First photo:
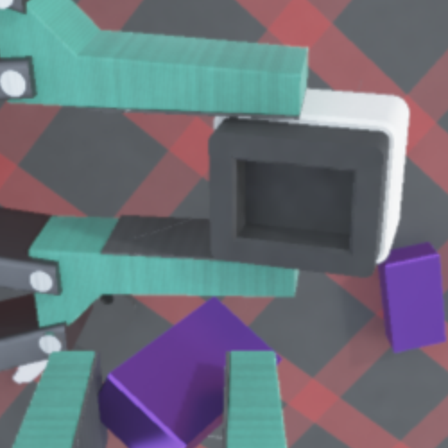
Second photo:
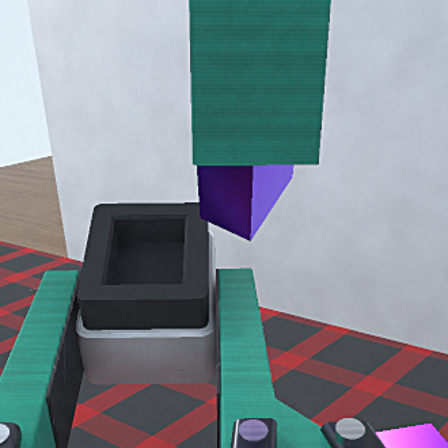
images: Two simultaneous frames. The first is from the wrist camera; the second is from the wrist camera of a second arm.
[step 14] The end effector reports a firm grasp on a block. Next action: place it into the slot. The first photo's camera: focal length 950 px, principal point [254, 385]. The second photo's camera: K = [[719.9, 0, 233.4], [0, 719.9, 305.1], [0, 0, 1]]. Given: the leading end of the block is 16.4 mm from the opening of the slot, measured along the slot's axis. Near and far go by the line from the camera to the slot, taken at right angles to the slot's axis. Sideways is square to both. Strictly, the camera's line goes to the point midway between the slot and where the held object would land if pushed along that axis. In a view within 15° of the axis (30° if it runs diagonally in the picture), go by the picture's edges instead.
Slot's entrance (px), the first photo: [292, 207]
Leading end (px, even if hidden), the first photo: [237, 343]
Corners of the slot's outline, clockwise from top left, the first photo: [235, 161], [353, 172], [348, 251], [236, 238]
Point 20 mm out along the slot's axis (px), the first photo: [266, 255]
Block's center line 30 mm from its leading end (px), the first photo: [135, 427]
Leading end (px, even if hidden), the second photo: [246, 198]
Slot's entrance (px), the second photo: [147, 247]
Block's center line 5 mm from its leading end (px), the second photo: [247, 182]
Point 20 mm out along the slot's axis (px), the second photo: [138, 165]
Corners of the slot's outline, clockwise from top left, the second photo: [114, 216], [185, 216], [182, 281], [104, 282]
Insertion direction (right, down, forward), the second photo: [-0.01, 0.72, 0.69]
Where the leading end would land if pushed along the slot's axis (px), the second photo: [245, 265]
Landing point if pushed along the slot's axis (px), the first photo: [259, 300]
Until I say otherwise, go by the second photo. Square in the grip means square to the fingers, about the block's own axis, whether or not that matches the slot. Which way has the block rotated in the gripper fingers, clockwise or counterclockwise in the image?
Clockwise
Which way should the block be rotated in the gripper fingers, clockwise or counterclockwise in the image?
Counterclockwise
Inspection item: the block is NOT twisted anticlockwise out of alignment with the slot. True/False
True
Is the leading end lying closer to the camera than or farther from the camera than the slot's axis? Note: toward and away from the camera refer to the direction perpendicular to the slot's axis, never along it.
Closer
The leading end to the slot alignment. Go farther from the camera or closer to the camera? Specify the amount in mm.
Farther, 7.0 mm
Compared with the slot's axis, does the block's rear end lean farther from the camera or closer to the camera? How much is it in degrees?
Closer, 17.4 degrees
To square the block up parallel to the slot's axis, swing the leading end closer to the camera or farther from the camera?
Closer
